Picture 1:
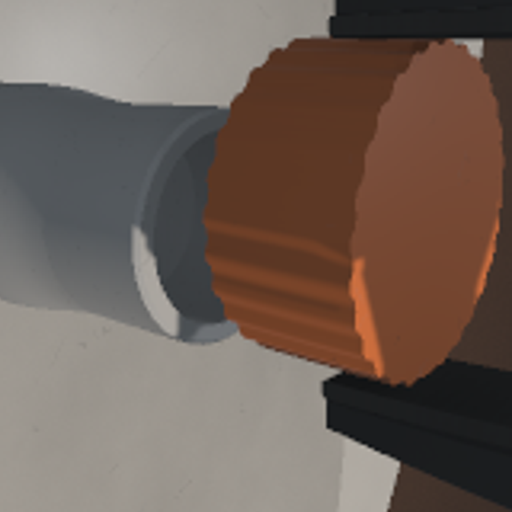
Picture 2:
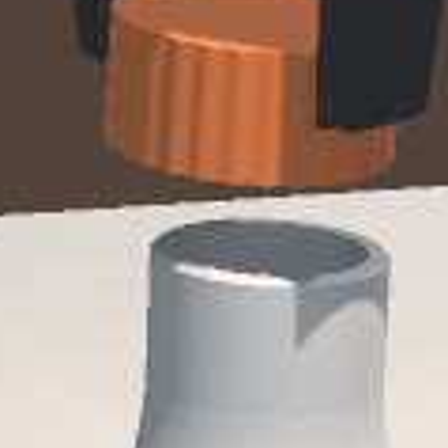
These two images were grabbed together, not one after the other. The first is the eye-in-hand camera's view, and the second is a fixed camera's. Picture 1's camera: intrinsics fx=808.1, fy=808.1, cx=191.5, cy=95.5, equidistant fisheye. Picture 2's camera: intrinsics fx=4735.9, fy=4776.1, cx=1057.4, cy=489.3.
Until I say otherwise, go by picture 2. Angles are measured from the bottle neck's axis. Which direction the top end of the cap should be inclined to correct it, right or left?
It should be inclined to the left.
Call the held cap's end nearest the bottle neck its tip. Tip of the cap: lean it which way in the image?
Right
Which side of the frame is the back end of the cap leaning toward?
Right
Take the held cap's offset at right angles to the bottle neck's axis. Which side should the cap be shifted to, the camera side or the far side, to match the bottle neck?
The camera side, 4 mm.
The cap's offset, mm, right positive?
-3 mm
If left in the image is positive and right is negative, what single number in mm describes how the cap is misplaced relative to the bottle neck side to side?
+3 mm
